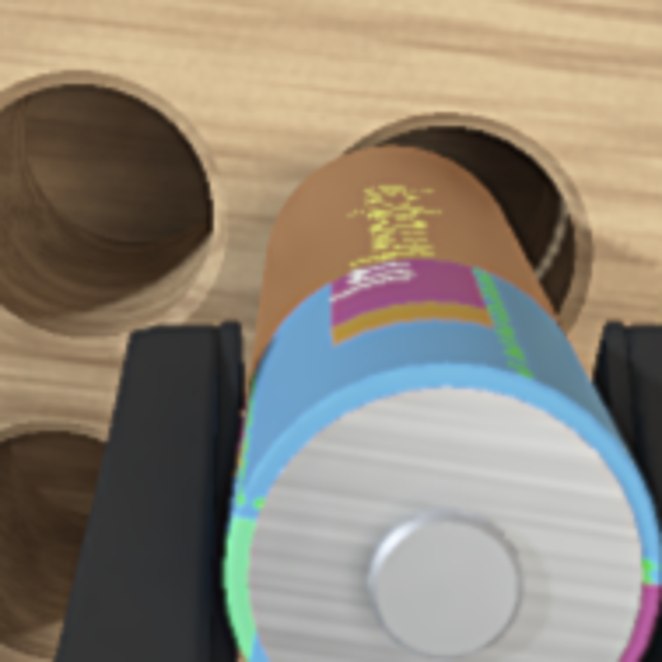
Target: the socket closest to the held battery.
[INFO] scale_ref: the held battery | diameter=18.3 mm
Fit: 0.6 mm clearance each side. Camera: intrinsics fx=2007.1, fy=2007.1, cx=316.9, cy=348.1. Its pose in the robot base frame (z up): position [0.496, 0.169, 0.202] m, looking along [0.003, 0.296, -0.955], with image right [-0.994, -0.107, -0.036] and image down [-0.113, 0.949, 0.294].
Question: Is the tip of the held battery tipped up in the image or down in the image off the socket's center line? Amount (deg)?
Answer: Down, 3 degrees
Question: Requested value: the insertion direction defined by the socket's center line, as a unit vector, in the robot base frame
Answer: [0.00, 0.00, -1.00]
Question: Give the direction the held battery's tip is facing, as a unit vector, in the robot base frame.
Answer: [0.03, 0.06, -1.00]
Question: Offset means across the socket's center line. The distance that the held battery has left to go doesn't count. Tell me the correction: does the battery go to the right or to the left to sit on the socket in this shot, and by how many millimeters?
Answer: To the right, 4 millimeters
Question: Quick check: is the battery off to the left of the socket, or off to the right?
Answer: It's off to the left.
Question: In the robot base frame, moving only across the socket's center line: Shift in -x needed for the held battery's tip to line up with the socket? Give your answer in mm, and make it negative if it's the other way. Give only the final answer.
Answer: 4
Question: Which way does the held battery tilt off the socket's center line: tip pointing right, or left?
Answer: Left
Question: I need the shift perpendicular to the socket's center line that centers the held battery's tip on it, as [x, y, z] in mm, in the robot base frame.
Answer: [-4.0, -0.7, 0.0]
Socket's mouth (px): [445, 258]
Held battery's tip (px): [389, 269]
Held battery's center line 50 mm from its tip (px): [425, 471]
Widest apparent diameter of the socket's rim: 263 px
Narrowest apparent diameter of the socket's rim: 253 px
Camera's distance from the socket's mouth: 14.9 cm
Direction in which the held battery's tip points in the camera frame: [0.00, -0.24, 0.97]
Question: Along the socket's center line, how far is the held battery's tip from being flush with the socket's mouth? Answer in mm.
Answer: Unclear when looking along the axis: probably 0 to 9 mm. A look from the side would settle it.
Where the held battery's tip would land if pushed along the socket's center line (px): [389, 260]
